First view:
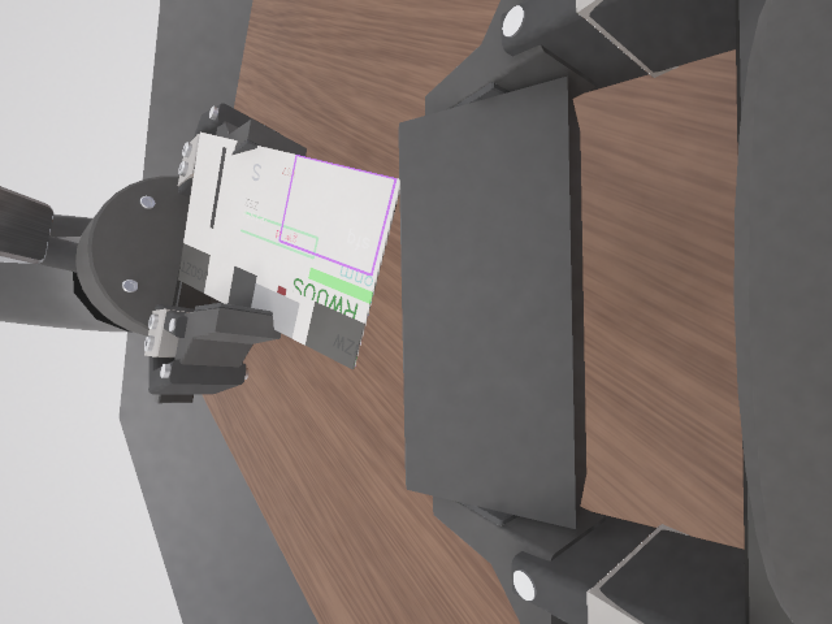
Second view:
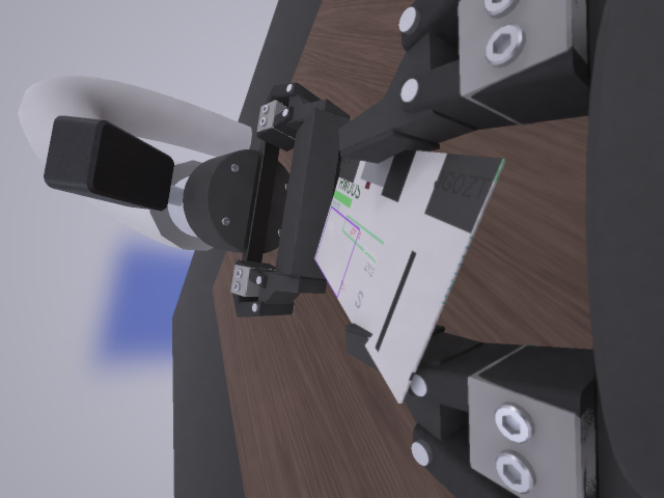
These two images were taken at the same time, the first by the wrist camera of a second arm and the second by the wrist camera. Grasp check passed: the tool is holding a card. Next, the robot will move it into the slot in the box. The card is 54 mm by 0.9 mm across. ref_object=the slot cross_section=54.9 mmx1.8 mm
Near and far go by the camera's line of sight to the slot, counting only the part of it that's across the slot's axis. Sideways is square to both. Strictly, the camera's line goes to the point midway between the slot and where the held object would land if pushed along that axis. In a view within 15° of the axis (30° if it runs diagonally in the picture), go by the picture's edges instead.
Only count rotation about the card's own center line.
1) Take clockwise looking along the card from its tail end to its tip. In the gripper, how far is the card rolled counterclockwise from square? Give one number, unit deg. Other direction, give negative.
-14.0
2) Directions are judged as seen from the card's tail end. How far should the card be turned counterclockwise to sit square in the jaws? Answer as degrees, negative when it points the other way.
14.0
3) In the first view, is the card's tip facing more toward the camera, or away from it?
Toward
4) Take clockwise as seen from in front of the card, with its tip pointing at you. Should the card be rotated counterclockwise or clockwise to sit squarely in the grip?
Clockwise
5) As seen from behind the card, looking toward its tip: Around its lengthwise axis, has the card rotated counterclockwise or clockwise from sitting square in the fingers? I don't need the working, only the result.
Clockwise
